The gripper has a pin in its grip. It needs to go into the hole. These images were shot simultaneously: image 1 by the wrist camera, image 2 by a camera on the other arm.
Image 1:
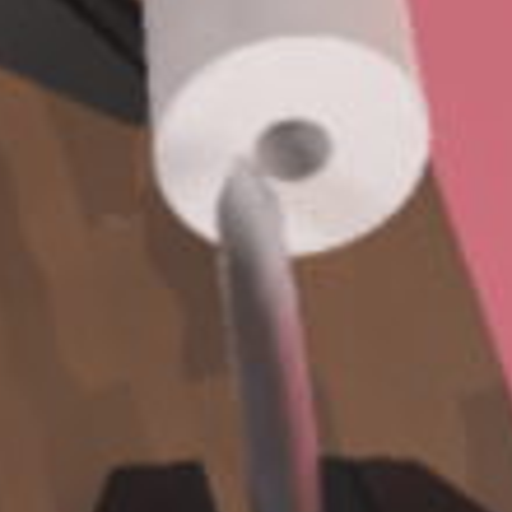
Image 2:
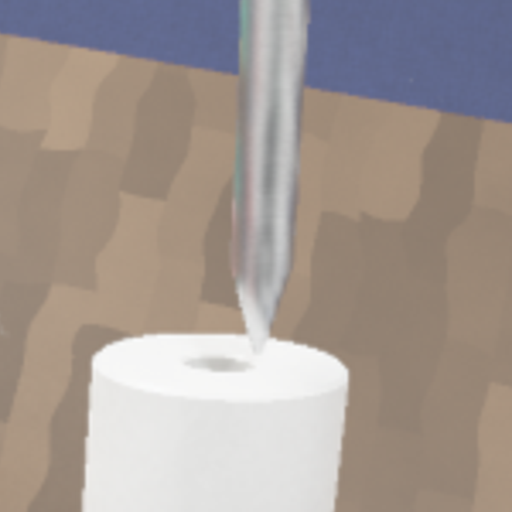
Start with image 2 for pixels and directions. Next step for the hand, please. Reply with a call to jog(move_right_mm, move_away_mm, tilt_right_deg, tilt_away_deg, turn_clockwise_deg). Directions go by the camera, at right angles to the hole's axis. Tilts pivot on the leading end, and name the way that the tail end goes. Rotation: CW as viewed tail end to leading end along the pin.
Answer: jog(-2.8, 2.8, 3, 4, 0)
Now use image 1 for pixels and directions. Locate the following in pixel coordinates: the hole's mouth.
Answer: x=291, y=153
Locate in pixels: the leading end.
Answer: x=240, y=156
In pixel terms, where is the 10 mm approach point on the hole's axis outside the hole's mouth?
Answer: x=303, y=239
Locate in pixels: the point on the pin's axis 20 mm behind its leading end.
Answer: x=262, y=317
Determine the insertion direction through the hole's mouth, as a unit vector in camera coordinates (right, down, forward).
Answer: [0.06, -0.71, 0.70]
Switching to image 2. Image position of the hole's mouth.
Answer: x=219, y=362
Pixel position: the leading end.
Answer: x=257, y=353
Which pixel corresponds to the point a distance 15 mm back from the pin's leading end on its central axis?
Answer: x=267, y=156
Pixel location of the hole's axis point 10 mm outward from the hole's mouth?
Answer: x=231, y=234
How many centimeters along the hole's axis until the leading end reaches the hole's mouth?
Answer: 0.16 cm
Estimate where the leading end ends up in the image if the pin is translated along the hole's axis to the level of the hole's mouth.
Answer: x=255, y=373
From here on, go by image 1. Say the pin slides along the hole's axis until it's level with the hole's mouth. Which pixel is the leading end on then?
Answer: x=238, y=143
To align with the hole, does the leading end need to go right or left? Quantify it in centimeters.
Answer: 0.37 cm right
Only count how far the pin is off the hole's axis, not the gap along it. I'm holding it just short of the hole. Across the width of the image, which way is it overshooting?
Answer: To the left.
